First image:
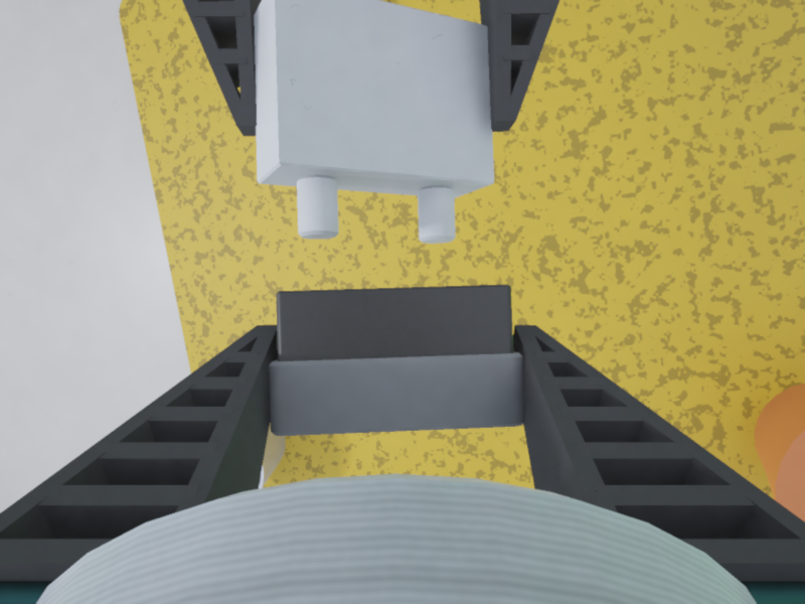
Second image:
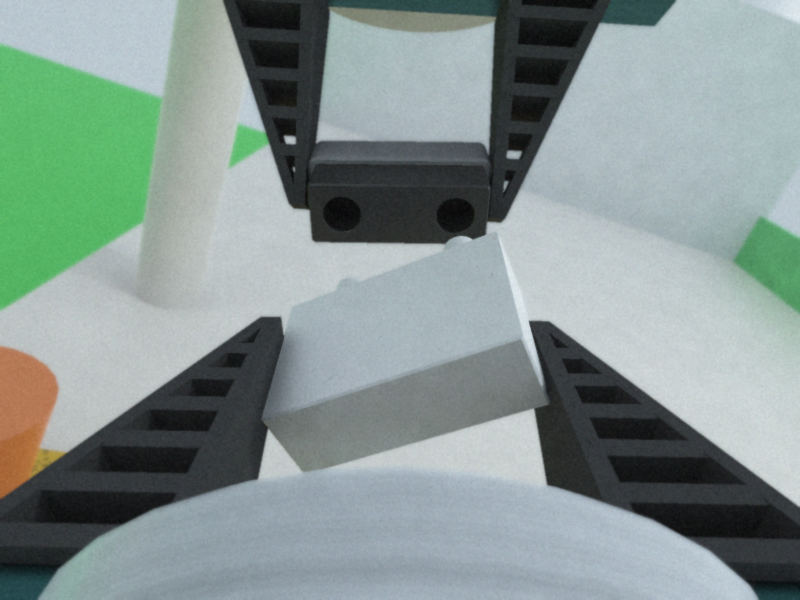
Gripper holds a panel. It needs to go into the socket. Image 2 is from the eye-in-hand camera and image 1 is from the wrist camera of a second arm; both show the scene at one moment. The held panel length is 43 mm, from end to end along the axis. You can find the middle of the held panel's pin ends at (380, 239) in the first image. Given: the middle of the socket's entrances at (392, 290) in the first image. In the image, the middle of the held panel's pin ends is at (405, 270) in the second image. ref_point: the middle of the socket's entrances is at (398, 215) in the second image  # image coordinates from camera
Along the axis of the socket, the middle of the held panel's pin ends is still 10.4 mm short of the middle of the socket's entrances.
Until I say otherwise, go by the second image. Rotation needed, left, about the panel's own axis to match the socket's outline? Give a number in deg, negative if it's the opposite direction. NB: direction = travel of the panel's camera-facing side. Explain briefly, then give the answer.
Across its leading end, its midline runs from (338, 294) to (476, 244)
Matched to the socket, that would run from (330, 269) to (480, 271)
So it's rolled about 24° left
Answer: -24
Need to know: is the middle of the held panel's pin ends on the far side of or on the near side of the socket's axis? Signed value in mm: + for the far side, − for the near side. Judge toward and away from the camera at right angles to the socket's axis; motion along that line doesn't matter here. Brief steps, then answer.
The second image: leading end at (405, 270), socket at (398, 215)
The first image: leading end at (380, 239), socket at (392, 290)
Let g be the gap along the axis, d the offset away from the second image's camera, and s the offset to the right in the second image
s ≈ 1.8 mm
In the second image it looks 11.7 mm out along the axis: 0.44 g + 0.9 d - 0.01 s = 11.7
In the first image it looks 9.9 mm out along the axis: 1.0 g - 0.06 d = 9.9
Solving: g = 10.4 mm, d = 7.9 mm
Answer: 7.9
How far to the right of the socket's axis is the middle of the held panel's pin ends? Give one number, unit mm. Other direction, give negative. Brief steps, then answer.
Leading end at (405, 270), socket at (398, 215)
Gap along the axis ≈ 10.4 mm
Pushed straight in, it lands at (405, 246)
Its miss has a component of 7.9 px right
Scale that way ≈ 4.39 px/mm
Offset = 7.9 / 4.39 = 1.8 mm
Answer: 1.8
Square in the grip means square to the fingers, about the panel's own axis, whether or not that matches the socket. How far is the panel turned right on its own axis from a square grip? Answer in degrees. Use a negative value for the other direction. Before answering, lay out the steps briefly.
Across its leading end, its midline runs from (338, 294) to (476, 244)
Square in the fingers, that would run from (330, 269) to (480, 271)
So it's rolled about 24° left
Answer: -24
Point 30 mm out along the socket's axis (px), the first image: (387, 125)
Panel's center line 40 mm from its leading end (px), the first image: (374, 36)
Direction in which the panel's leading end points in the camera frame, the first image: [0.03, 1.00, -0.03]
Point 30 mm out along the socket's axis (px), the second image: (395, 289)
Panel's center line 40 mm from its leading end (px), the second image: (403, 398)
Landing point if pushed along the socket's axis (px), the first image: (382, 292)
